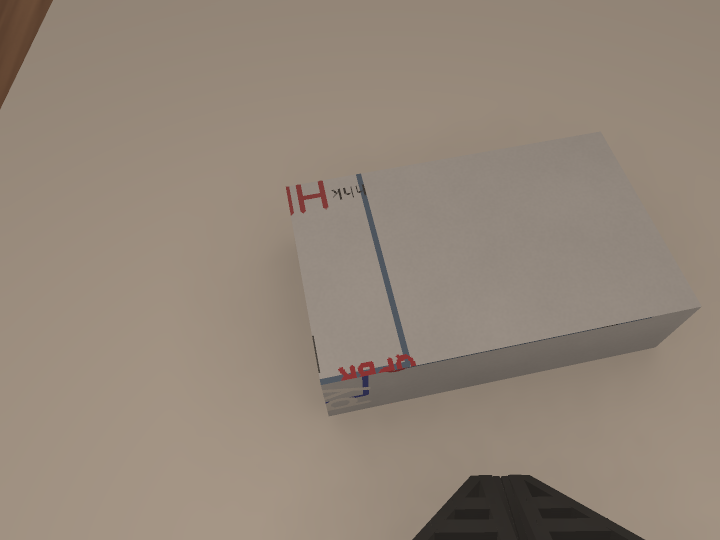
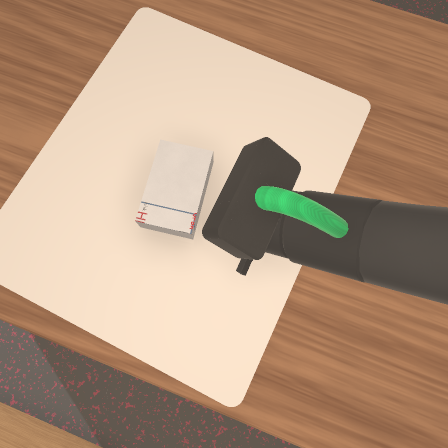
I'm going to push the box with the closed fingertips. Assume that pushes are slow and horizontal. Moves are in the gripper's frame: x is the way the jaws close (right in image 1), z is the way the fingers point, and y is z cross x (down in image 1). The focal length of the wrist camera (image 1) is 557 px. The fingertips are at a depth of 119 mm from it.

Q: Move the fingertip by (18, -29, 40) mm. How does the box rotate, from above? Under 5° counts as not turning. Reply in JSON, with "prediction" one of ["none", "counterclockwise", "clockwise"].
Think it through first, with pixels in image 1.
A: The push goes from (498, 490) to (544, 285).
In image 1, it goes mostly up.
The center of mass is at (471, 267).
The push's line passes right of the center of mass.
Pushing up, right of the center of mass, turns it counterclockwise.
Answer: {"prediction": "counterclockwise"}
